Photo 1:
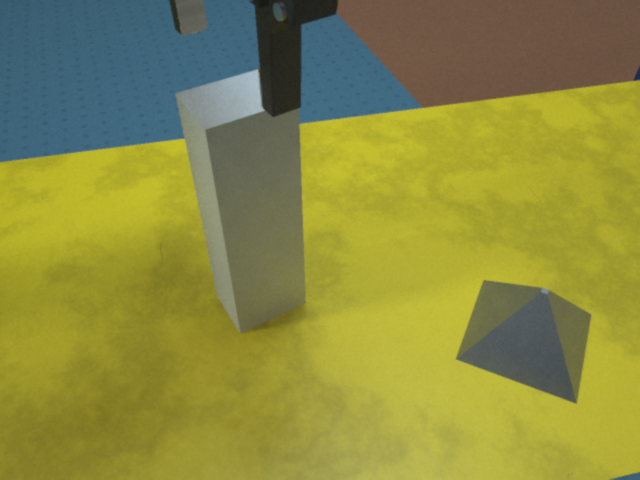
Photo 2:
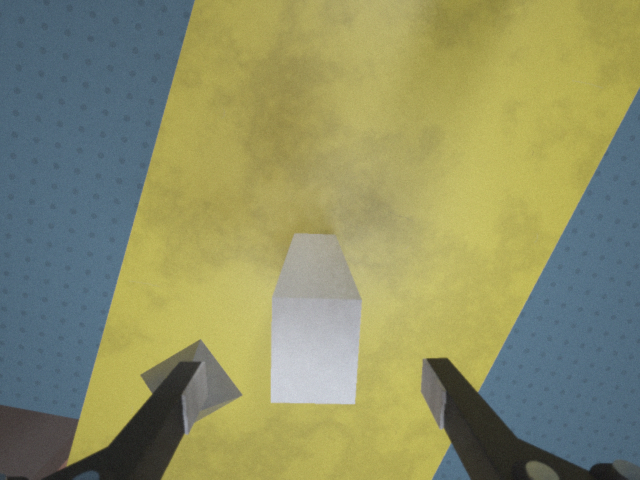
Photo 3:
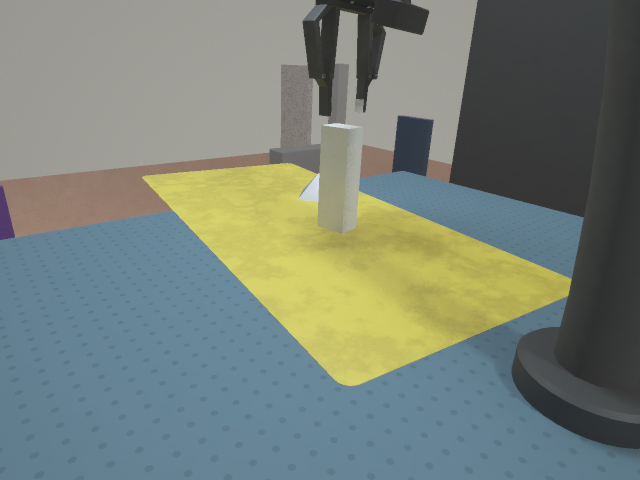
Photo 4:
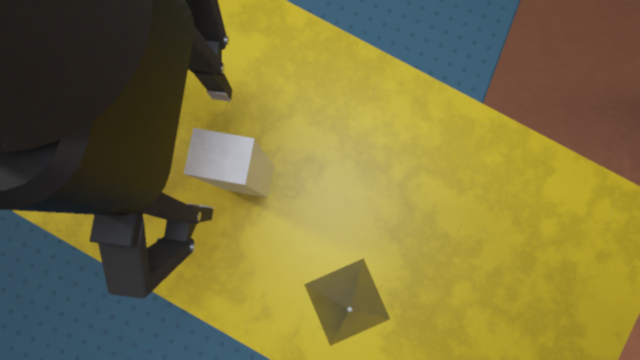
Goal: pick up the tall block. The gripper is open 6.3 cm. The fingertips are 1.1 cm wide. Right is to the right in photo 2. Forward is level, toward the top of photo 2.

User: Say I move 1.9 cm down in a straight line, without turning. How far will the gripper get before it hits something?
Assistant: All the way
